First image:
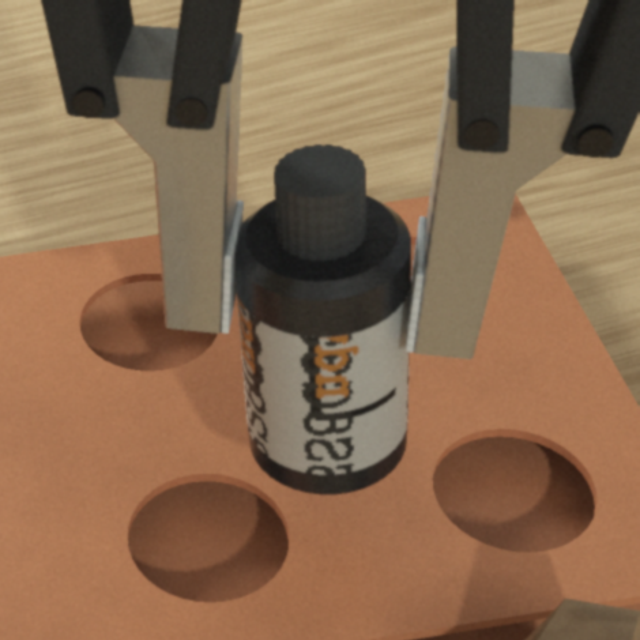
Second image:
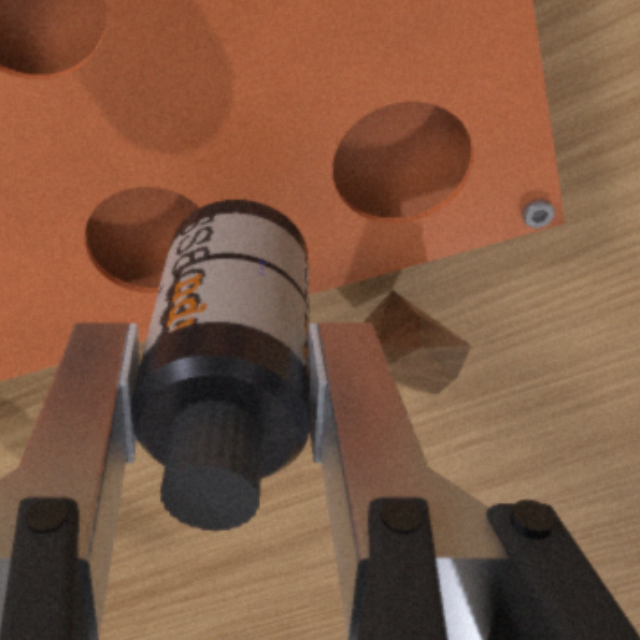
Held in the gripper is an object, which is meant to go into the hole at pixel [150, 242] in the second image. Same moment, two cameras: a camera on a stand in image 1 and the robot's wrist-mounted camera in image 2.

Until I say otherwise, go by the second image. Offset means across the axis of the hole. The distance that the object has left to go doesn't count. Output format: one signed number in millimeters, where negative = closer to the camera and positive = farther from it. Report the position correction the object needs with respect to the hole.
11.3

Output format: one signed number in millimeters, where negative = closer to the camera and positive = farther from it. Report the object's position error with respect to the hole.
-11.3

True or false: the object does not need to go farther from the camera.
False

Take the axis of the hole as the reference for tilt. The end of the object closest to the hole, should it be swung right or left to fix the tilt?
It should be swung left.

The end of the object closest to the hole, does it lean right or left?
It leans right.

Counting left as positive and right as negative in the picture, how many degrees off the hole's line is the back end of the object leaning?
5°

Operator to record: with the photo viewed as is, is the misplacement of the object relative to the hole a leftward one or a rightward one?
Rightward

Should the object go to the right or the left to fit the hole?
It should go to the left.
